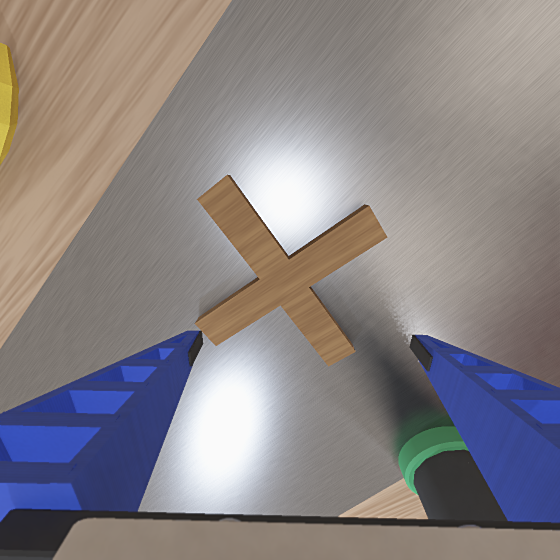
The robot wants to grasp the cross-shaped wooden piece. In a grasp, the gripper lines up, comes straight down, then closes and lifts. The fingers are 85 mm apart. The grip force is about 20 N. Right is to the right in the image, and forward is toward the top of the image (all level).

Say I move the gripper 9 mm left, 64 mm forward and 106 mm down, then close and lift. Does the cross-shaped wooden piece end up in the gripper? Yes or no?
No

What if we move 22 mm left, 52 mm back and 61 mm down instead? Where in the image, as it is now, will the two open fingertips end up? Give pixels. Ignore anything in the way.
(204, 351) and (326, 353)

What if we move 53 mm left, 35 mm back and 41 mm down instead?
(141, 348) and (281, 351)

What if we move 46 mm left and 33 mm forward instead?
(69, 259) and (299, 263)

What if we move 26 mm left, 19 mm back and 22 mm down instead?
(169, 344) and (334, 347)
